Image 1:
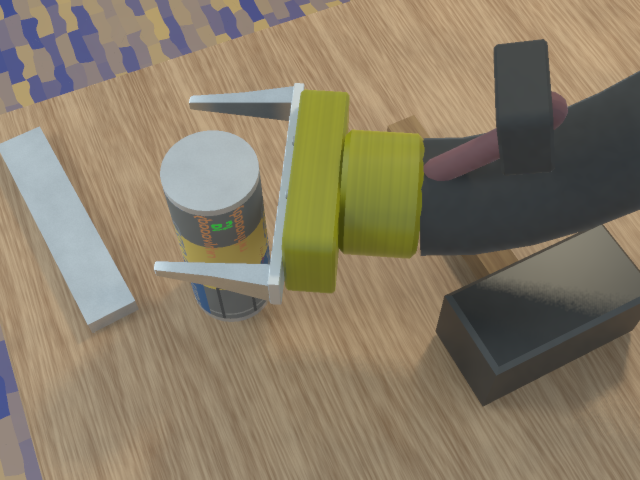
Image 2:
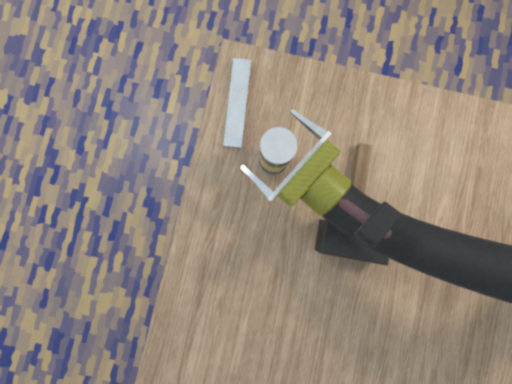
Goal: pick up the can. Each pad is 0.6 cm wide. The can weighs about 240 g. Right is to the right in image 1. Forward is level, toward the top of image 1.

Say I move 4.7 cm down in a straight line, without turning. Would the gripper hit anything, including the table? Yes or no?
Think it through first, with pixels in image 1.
Path of the gripper's tip: (173, 180) to (186, 226)
Height above the table: 12.4 cm to 7.7 cm
Nothing is in the way.
Answer: No
